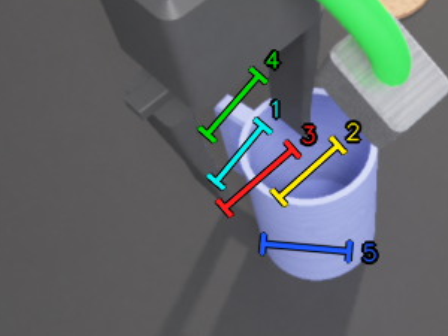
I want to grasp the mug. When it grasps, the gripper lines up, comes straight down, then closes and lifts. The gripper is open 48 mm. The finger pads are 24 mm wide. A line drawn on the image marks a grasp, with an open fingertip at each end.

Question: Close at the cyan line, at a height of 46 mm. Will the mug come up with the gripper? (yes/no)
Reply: yes
